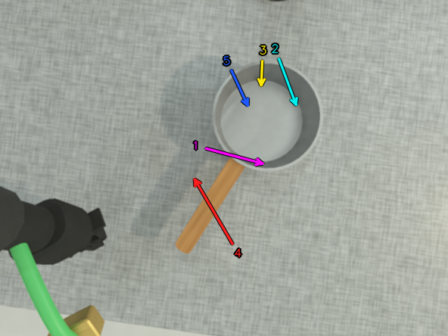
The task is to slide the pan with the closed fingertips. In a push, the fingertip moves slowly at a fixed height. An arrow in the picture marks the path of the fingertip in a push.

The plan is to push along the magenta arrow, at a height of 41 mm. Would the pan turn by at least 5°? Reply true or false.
true
